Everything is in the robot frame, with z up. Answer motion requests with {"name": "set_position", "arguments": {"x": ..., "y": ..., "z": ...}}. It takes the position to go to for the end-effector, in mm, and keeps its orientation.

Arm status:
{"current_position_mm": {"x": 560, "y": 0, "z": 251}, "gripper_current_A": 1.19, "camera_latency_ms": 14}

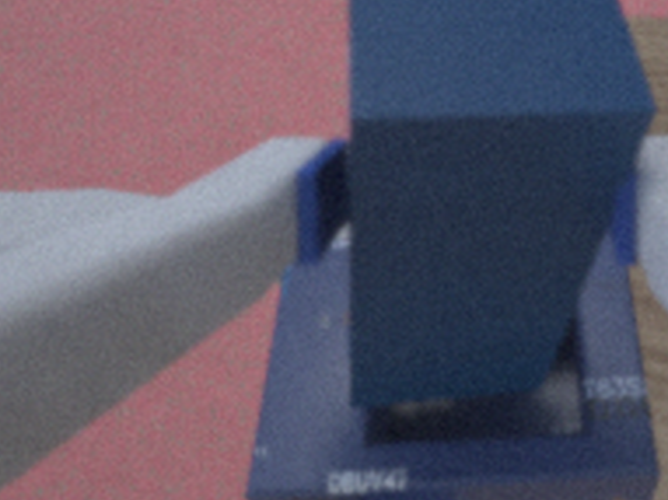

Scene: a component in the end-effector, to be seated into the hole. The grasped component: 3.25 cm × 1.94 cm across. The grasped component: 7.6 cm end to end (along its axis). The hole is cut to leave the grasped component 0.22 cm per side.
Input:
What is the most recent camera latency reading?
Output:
14 ms
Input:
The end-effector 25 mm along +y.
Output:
{"name": "set_position", "arguments": {"x": 560, "y": 25, "z": 251}}
